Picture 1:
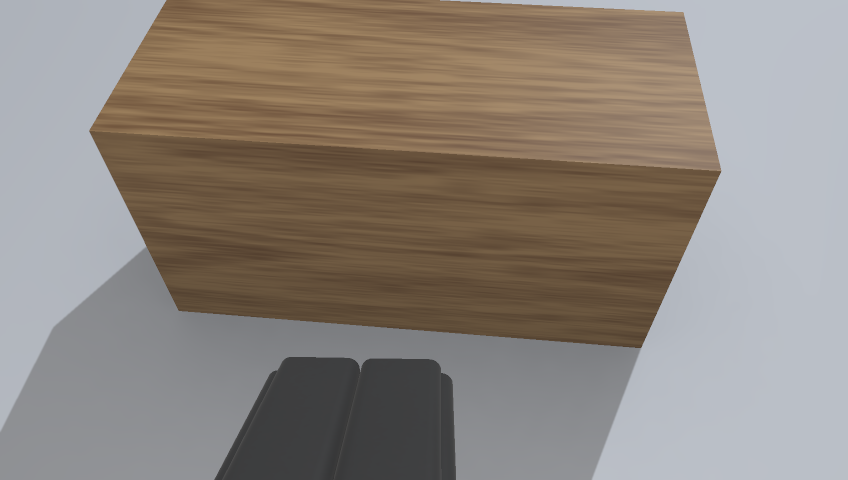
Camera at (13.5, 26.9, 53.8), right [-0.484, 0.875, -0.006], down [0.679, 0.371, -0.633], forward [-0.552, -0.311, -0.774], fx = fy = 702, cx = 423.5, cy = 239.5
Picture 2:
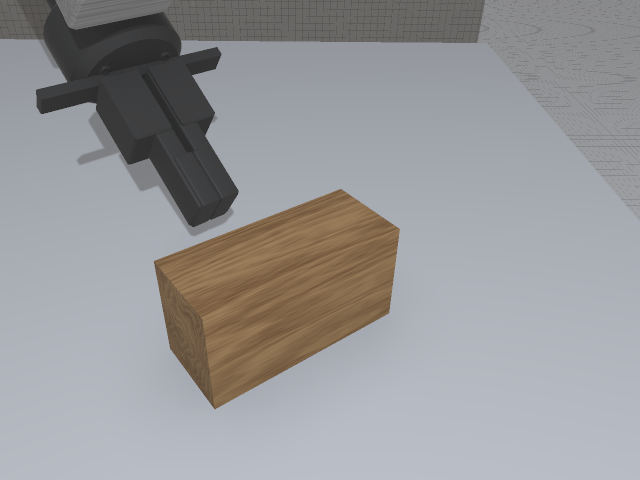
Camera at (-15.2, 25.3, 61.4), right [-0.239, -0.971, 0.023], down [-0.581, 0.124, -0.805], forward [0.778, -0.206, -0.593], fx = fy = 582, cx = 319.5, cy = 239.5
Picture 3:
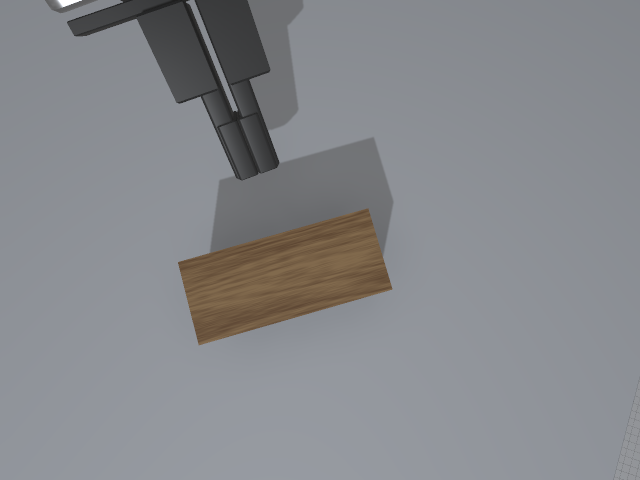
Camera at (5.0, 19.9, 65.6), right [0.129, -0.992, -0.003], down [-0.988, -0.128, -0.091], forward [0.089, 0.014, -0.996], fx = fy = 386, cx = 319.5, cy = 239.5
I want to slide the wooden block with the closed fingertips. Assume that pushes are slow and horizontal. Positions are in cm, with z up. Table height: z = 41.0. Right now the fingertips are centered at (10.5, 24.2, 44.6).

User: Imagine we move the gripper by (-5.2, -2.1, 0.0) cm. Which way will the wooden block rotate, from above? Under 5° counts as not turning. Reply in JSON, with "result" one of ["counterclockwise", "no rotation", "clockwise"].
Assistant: {"result": "no rotation"}

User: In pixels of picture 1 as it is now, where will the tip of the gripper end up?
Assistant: (413, 159)
